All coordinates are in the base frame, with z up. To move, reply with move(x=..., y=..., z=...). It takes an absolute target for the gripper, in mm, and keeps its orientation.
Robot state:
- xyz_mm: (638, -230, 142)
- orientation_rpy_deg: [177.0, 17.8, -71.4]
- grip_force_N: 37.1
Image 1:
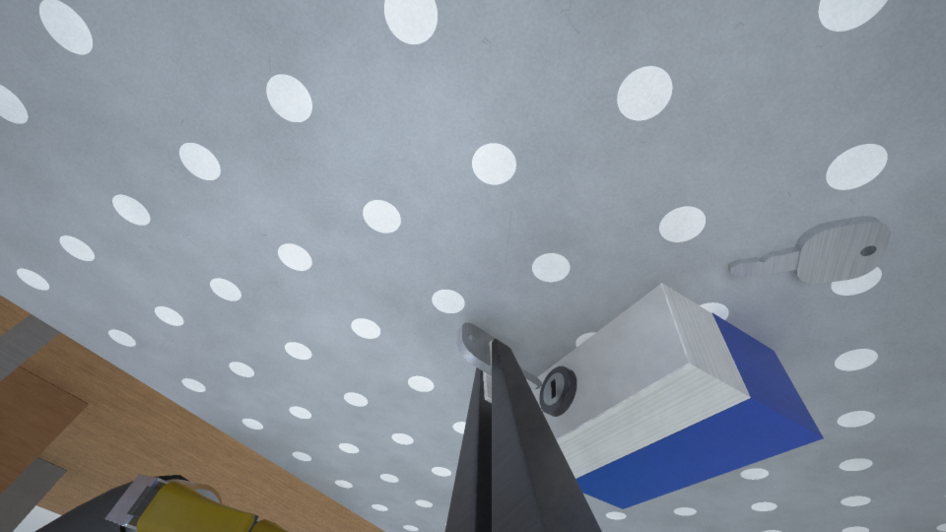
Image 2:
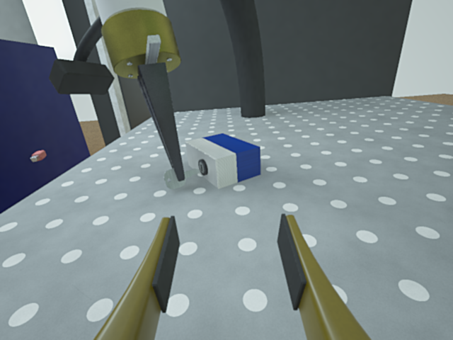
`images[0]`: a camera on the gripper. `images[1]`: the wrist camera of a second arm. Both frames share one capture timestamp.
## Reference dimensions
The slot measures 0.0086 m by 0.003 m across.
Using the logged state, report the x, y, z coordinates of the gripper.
(638, -230, 142)
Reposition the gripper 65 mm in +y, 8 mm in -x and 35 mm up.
move(x=630, y=-165, z=177)
